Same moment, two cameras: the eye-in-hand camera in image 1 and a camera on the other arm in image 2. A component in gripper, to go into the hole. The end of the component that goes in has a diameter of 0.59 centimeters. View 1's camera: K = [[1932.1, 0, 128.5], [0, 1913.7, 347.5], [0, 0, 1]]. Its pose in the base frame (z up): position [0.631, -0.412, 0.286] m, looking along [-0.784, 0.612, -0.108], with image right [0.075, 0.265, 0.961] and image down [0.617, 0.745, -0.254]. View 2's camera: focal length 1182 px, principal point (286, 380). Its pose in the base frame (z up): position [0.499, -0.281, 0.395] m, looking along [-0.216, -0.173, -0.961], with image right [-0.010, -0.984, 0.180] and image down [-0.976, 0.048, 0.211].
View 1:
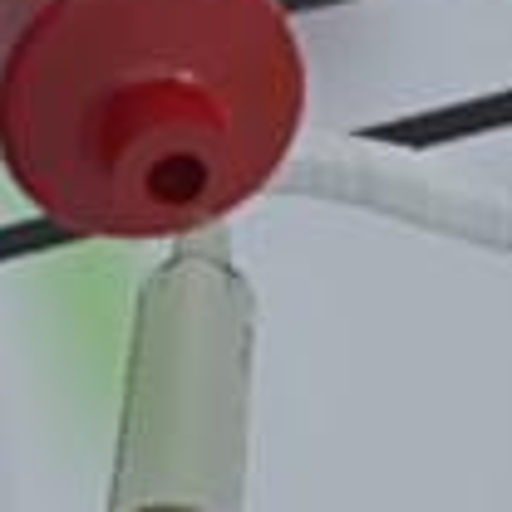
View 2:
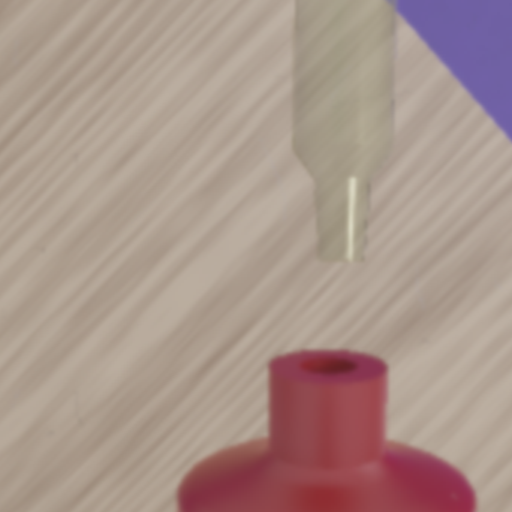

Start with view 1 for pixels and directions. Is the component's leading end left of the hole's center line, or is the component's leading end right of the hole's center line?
Right

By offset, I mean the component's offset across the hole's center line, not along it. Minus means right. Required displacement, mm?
1 mm

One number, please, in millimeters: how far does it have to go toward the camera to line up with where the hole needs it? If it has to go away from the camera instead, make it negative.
-1 mm

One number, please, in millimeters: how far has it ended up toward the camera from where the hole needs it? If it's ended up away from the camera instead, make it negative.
+1 mm

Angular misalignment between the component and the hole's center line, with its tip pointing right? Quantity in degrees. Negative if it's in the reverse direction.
+14

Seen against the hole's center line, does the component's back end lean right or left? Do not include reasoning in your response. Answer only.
Left

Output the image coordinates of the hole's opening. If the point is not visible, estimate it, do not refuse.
(176, 179)

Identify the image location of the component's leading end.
(203, 232)

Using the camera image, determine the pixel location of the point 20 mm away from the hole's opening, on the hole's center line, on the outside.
(217, 295)

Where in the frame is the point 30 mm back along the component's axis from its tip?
(182, 440)

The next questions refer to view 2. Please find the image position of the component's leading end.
(341, 261)

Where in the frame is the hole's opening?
(328, 365)

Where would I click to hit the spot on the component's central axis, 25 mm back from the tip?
(345, 15)

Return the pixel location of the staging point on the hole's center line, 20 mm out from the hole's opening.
(331, 177)

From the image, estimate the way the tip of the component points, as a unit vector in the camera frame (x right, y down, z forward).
[-0.01, 1.00, 0.06]

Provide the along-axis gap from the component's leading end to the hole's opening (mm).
11 mm

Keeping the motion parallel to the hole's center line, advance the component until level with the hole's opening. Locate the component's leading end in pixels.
(338, 367)

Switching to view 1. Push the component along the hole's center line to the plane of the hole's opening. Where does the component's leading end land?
(180, 169)
